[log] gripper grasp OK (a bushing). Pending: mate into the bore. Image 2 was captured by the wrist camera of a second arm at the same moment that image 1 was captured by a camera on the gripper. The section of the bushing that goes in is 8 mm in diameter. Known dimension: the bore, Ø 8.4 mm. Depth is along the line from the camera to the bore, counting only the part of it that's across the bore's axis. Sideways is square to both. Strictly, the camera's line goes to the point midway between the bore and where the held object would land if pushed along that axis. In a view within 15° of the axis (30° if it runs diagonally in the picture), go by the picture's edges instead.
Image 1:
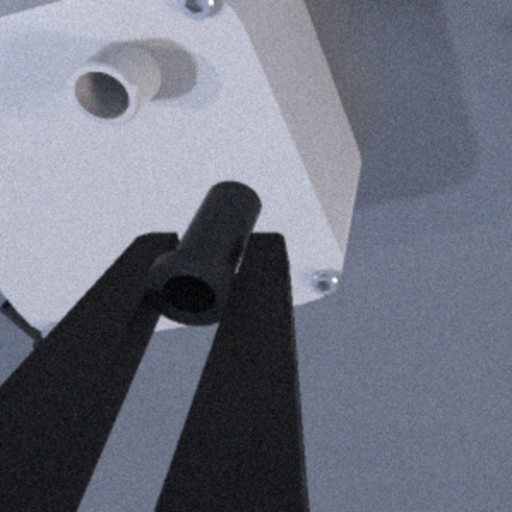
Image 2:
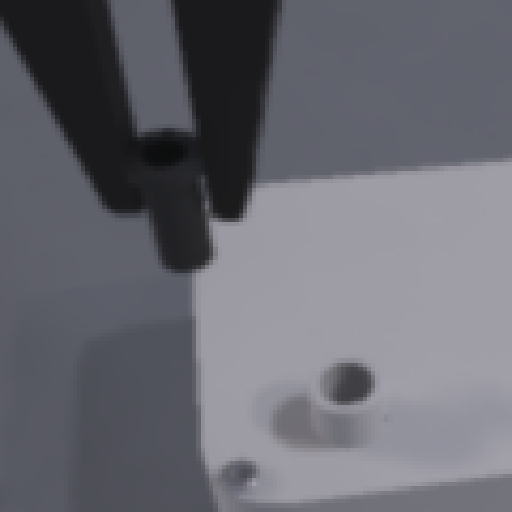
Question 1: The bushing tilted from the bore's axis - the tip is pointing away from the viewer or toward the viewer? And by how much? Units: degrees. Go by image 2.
0 deg
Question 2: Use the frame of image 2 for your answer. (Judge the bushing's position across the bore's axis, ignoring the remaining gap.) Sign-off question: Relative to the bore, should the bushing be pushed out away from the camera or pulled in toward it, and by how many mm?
In toward the camera, 17 mm
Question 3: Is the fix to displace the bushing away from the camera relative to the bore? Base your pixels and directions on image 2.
No
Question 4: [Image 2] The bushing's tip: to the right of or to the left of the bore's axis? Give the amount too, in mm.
19 mm left
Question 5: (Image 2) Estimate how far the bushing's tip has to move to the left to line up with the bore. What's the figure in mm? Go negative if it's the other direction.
-19
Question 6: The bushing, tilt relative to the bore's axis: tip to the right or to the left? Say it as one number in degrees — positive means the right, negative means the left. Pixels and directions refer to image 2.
-1
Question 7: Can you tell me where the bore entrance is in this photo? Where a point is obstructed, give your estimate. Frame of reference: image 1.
[102, 95]
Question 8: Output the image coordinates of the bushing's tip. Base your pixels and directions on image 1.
[234, 203]
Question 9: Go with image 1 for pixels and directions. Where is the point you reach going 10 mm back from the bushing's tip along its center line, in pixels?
[210, 251]
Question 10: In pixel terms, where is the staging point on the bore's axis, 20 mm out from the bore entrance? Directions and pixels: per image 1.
[23, 167]
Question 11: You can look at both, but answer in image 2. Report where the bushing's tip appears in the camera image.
[187, 254]
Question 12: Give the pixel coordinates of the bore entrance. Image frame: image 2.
[346, 383]
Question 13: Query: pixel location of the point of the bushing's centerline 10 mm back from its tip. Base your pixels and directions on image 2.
[174, 198]
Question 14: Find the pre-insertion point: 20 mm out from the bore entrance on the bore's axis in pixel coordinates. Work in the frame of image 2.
[336, 283]
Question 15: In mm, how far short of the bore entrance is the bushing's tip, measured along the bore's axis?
14 mm
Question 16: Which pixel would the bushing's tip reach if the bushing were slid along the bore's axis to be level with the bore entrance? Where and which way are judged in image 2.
[204, 323]
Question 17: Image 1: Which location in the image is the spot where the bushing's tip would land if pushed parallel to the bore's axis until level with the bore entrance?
[259, 150]
